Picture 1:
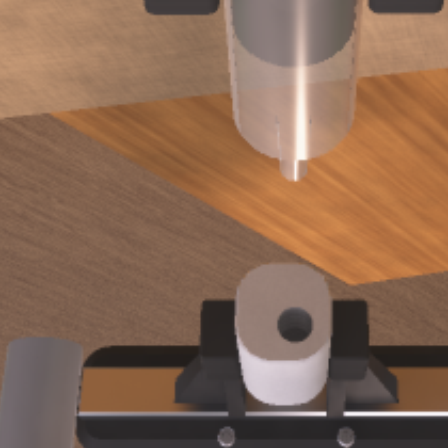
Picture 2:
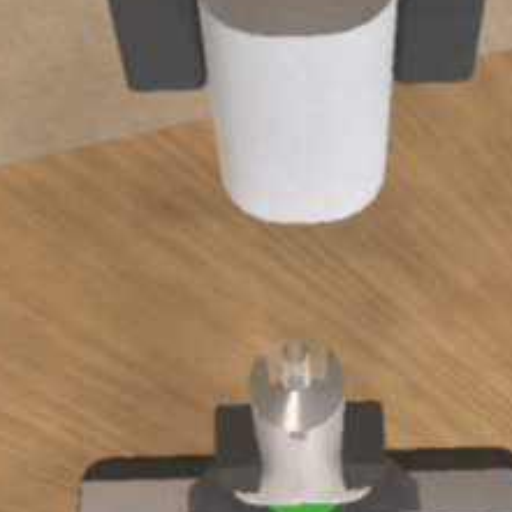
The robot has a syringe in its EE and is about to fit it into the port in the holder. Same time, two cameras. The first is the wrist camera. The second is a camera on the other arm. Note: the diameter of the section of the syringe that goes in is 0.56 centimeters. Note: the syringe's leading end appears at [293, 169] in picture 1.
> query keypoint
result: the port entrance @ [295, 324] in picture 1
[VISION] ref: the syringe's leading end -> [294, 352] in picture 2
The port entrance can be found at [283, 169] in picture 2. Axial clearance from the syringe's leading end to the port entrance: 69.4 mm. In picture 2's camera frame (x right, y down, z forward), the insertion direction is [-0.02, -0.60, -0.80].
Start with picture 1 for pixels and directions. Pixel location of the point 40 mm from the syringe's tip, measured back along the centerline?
[293, 23]
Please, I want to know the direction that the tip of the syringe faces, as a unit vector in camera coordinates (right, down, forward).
[0.01, 0.63, 0.78]
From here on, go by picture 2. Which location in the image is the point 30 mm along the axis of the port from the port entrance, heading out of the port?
[289, 276]
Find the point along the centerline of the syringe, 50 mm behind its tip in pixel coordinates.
[299, 426]
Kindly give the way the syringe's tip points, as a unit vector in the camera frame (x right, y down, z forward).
[-0.02, -0.52, -0.85]
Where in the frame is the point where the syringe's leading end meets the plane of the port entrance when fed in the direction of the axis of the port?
[283, 136]
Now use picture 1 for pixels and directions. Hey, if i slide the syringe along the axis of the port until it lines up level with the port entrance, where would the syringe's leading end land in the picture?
[294, 300]
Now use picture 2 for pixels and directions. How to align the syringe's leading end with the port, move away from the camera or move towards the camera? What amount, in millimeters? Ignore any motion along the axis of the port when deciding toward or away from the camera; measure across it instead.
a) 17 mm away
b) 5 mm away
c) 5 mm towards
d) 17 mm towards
c
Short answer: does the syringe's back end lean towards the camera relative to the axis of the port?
No
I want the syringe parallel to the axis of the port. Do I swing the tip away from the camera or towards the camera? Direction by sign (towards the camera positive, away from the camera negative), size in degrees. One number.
-6
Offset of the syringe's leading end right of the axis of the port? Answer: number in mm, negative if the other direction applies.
0
